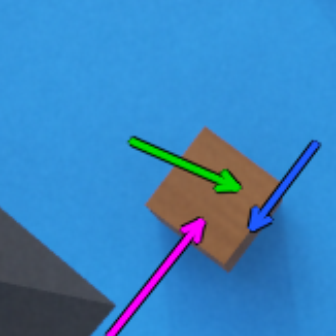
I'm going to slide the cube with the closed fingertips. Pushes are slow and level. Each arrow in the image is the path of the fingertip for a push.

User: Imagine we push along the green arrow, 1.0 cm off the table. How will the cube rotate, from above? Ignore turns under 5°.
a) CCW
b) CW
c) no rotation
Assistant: b

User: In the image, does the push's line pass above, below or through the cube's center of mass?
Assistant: Above it

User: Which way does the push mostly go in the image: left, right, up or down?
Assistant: right

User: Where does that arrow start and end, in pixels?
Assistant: From (132, 141) to (236, 187)
